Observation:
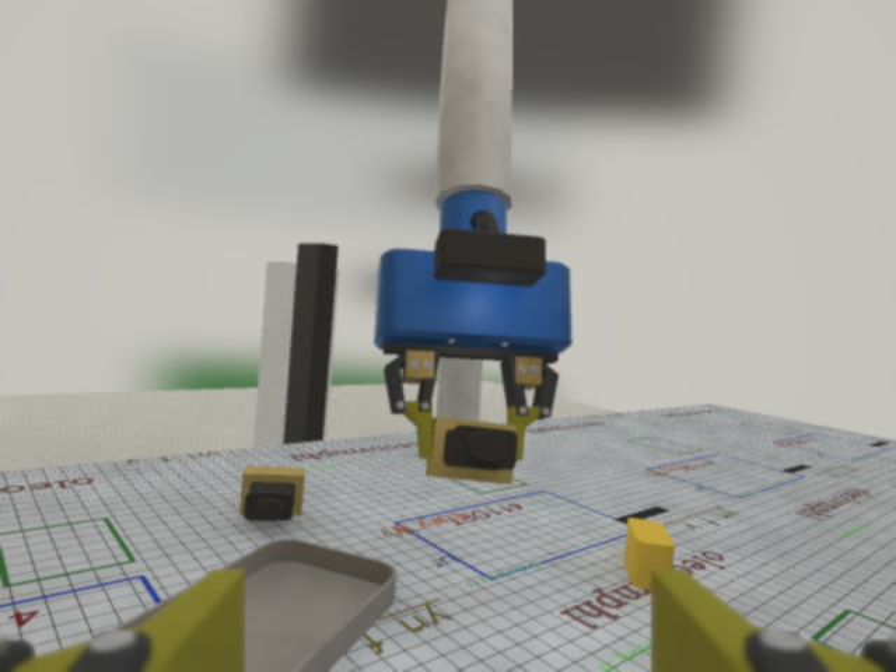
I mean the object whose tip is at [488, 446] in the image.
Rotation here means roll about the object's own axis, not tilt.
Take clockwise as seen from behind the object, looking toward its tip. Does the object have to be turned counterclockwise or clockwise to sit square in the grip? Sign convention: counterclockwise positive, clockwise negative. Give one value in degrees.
-4
